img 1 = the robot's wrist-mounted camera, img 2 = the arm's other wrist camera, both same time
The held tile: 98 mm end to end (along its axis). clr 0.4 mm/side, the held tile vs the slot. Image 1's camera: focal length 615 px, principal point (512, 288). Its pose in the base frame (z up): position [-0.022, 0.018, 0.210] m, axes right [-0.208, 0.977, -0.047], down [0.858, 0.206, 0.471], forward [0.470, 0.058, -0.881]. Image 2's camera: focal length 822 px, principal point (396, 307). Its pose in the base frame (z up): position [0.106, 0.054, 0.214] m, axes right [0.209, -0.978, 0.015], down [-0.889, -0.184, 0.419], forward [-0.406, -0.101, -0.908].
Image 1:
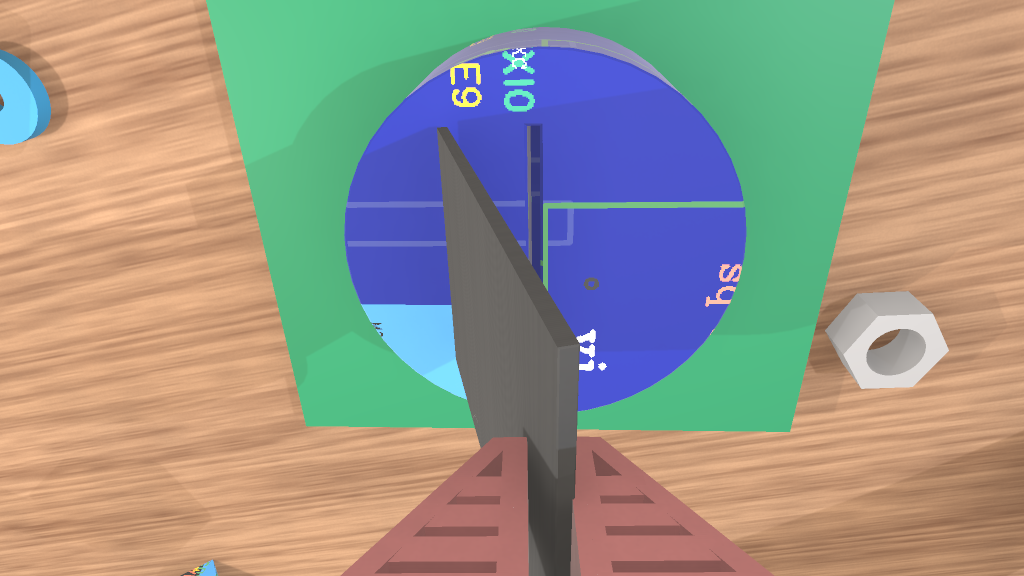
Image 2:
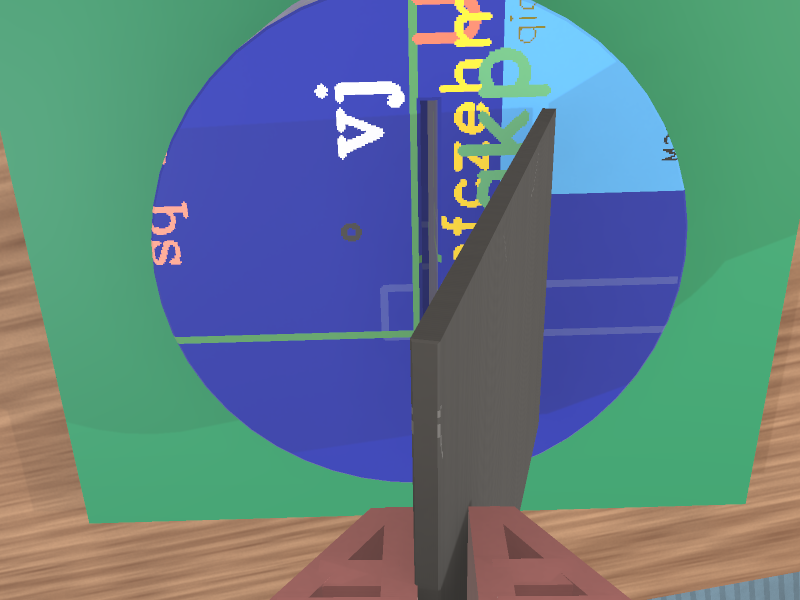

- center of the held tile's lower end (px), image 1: (451, 254)
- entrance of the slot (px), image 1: (534, 254)
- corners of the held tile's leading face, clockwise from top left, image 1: (436, 129), (447, 128), (464, 356), (455, 358)
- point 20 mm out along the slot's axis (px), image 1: (533, 289)
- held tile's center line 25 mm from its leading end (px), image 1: (468, 298)
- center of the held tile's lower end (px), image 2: (540, 278)
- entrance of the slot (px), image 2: (430, 272)
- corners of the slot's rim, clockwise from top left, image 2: (420, 101), (437, 100), (438, 416), (424, 416)
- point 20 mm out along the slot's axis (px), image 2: (436, 314)
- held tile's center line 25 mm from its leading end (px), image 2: (524, 332)
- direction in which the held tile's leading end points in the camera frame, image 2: [0.26, -0.40, 0.88]
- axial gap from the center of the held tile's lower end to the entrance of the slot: 2.3 mm
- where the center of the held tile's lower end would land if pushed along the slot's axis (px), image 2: (538, 274)
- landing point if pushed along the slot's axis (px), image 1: (452, 250)
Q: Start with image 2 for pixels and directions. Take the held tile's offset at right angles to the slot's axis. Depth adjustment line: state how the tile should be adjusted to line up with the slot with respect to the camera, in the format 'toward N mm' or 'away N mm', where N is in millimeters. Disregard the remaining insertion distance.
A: toward 7.2 mm
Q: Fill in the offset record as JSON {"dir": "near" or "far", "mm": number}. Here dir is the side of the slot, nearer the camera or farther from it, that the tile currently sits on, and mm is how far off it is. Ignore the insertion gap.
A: {"dir": "far", "mm": 7.2}
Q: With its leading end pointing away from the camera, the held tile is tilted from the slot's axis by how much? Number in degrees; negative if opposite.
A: 5
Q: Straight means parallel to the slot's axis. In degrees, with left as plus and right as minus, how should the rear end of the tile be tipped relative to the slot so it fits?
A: -15°
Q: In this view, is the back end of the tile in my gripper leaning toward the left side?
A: Yes
